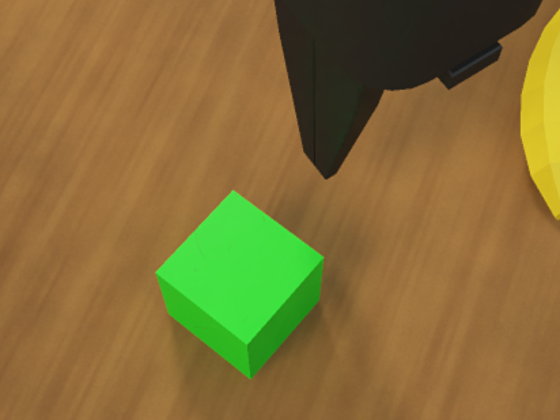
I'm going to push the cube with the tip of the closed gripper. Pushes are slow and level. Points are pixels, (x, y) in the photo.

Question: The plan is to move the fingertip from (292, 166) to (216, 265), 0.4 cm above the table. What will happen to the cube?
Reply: It slides, and turns counterclockwise by about 20° (seen from above).
